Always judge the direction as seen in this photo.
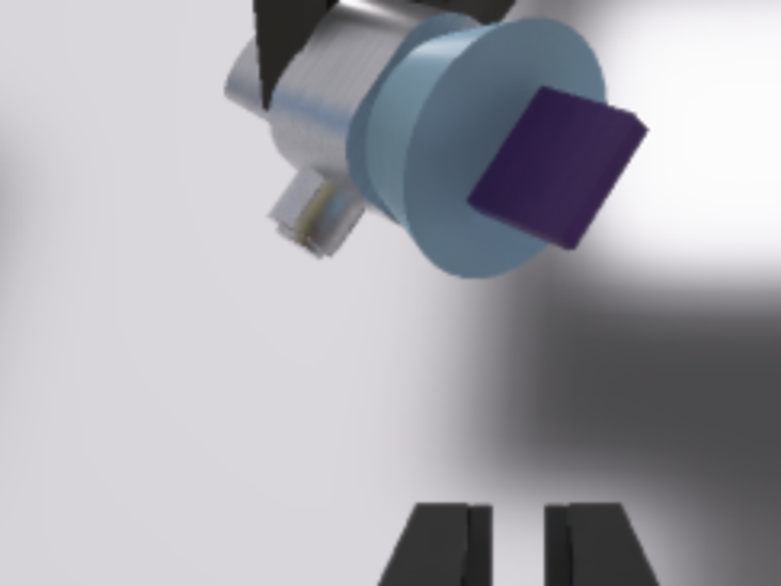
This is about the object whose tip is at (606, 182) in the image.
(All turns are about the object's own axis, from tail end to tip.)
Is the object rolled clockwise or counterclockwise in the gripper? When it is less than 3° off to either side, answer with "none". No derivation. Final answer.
Clockwise
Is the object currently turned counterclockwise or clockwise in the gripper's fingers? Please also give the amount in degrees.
11° clockwise
